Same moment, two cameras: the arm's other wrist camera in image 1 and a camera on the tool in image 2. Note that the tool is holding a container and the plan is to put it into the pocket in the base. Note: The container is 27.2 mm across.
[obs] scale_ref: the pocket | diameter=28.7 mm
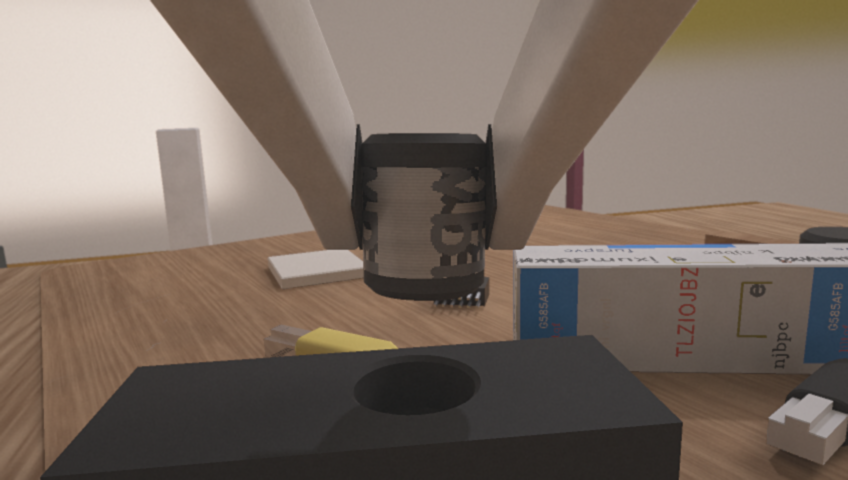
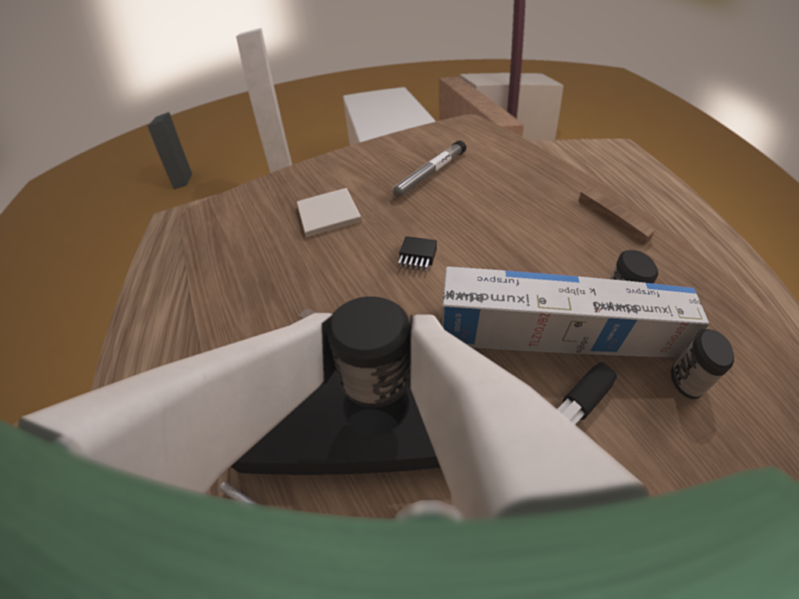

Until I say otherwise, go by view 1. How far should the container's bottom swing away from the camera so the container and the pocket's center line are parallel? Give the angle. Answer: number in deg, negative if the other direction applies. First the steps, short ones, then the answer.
If it were straight, the container would be seen about 73° from end-on
It's seen about 77° from end-on
Its back end leans 77 - 73 = 4° farther from the camera, so its bottom points closer to the camera
Answer: 4
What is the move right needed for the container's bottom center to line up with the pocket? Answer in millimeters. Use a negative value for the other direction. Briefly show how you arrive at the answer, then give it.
Bottom at (423, 288), pocket at (414, 381)
Gap along the axis ≈ 22.9 mm
Pushed straight in, it lands at (427, 381)
Its miss has a component of 12.8 px right
Scale that way ≈ 4.25 px/mm
Offset = 12.8 / 4.25 = 3.0 mm
Answer: -3.0
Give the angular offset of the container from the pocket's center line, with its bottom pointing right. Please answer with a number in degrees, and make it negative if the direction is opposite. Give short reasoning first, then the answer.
Bottom at (423, 288)
30 mm back along its center line: (423, 154)
If it were straight, that would be at (419, 155)
The difference has a component of 4.5 px right
At about 4.6 px/mm, that's 4.5 / 4.6 = 1.0 mm
Its back end leans asin(1.0 / 30) = 2° that way, so its bottom points left
Answer: -2
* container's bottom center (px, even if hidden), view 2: (375, 379)
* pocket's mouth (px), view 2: (374, 403)
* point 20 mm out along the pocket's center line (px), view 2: (368, 382)
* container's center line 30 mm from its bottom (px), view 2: (368, 330)
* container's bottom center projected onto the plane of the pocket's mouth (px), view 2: (380, 404)
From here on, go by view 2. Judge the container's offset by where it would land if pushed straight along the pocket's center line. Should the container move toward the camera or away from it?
away
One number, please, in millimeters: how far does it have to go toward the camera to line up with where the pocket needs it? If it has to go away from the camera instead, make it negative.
-1.1 mm
